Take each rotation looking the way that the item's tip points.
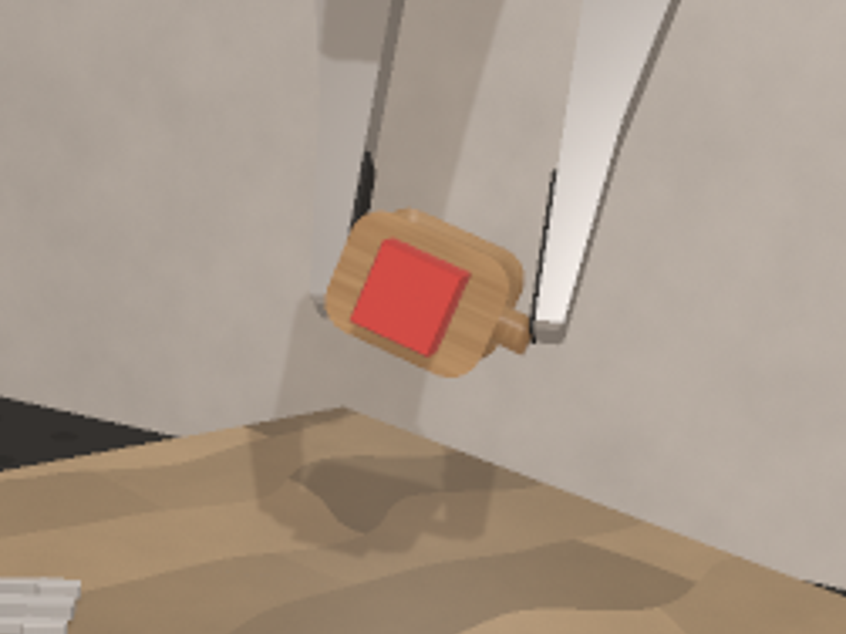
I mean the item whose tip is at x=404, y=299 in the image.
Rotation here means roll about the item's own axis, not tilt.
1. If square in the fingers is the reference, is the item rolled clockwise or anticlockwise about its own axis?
anticlockwise
